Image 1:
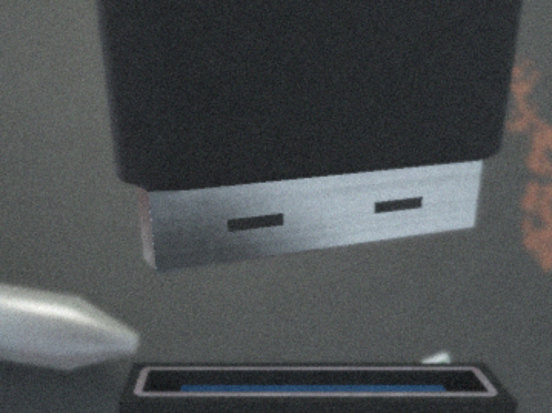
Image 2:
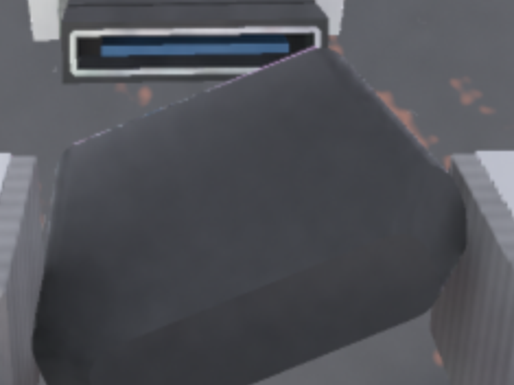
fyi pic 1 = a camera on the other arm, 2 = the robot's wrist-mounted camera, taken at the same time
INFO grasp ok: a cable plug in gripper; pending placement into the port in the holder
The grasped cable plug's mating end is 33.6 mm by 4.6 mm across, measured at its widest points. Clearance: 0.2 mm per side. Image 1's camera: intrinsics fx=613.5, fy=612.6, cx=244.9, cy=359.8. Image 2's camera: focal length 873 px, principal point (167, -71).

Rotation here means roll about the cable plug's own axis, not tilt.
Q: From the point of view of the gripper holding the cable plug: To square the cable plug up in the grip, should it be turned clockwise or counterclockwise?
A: Clockwise
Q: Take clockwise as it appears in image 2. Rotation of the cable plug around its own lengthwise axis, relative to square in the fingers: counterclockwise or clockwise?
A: Counterclockwise
